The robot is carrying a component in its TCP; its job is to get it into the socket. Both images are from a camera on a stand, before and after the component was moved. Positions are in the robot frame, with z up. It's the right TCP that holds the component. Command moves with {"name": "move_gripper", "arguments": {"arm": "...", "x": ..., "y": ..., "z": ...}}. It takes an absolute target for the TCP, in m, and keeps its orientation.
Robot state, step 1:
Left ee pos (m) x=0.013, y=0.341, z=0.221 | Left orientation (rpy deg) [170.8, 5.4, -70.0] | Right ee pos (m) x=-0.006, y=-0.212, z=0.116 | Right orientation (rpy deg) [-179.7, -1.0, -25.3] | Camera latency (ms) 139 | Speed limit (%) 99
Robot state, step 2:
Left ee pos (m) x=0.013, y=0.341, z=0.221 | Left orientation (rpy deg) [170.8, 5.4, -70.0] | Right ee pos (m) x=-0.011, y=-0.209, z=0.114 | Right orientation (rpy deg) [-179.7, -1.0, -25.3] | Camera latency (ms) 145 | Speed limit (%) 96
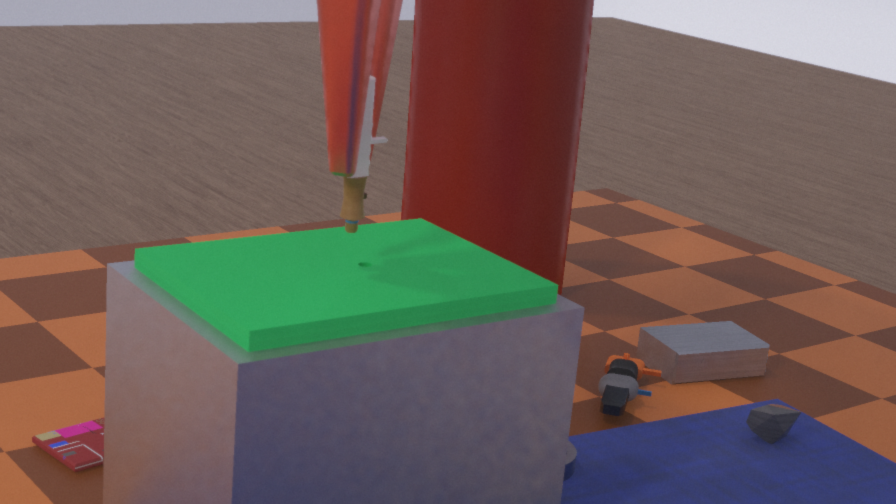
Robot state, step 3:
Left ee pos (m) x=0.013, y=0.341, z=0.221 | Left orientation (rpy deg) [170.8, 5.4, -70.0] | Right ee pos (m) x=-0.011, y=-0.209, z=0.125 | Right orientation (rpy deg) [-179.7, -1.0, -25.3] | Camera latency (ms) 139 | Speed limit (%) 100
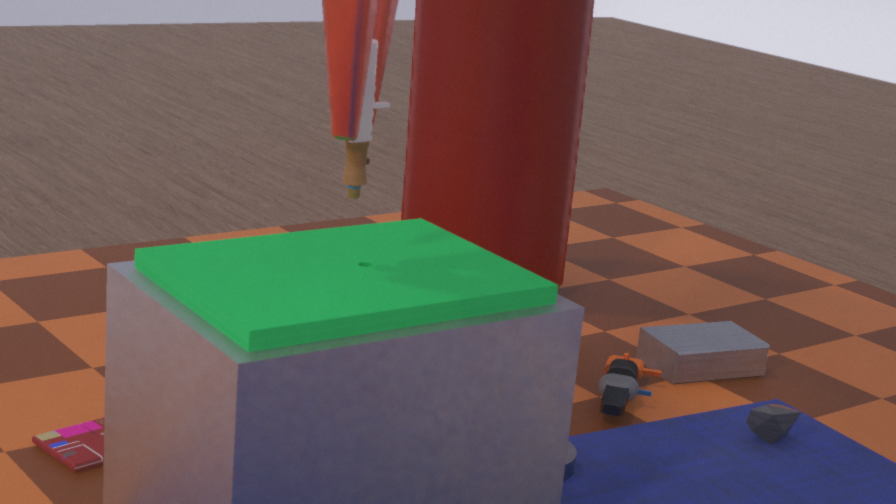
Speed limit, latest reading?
100%

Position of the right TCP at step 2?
x=-0.011, y=-0.209, z=0.114

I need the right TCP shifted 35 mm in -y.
{"name": "move_gripper", "arguments": {"arm": "right", "x": -0.011, "y": -0.244, "z": 0.125}}
